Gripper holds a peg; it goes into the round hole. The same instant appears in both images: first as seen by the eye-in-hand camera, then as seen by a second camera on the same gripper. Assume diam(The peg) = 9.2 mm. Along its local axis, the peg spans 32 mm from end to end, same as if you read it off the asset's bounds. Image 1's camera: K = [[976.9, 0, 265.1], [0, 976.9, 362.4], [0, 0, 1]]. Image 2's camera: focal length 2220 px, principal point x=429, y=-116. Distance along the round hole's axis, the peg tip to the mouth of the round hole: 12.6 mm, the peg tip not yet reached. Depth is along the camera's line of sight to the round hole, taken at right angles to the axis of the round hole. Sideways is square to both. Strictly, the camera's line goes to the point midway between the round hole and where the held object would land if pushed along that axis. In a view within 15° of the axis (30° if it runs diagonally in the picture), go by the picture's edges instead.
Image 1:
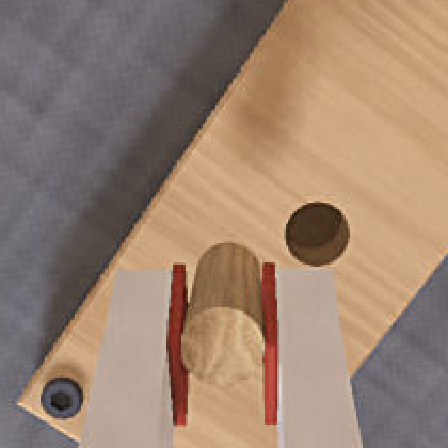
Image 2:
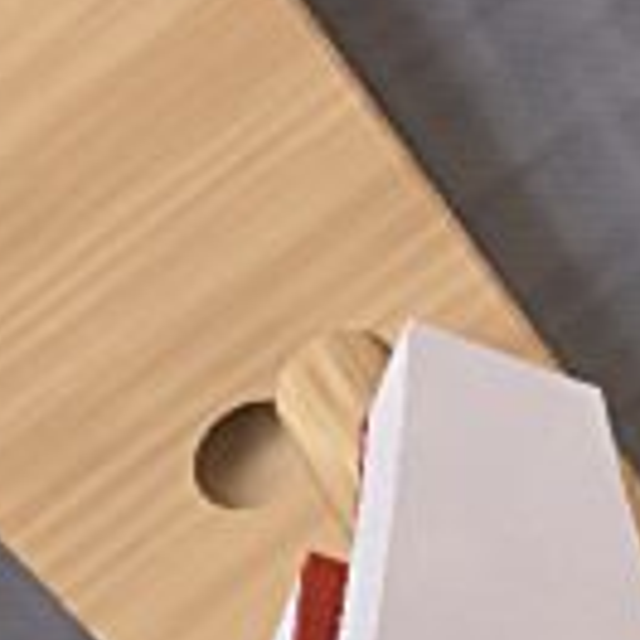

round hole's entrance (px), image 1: x=317, y=234
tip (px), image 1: x=228, y=274
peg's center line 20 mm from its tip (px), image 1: x=225, y=316
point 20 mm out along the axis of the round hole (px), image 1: x=327, y=261
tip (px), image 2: x=338, y=386
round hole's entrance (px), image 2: x=254, y=455
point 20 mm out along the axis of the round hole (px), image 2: x=347, y=616
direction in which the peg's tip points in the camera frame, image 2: [-0.36, -0.32, 0.87]
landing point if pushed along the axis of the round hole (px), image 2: x=278, y=297
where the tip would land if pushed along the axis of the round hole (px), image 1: x=230, y=256
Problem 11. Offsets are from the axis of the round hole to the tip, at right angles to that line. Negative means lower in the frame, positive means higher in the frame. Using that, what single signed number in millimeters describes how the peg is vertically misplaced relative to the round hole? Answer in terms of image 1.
-3.3 mm
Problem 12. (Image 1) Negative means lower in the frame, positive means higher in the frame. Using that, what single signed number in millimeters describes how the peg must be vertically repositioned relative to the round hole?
+3.3 mm
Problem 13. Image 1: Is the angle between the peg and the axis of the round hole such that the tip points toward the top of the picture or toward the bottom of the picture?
up
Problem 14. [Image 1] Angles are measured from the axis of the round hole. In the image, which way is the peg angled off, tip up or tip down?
Tip up
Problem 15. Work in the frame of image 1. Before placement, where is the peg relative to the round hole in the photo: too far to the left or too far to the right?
It's too far to the left.
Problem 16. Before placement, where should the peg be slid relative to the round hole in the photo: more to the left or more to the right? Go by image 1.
It should be slid more to the right.
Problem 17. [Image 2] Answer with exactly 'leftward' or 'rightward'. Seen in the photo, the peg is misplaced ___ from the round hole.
rightward
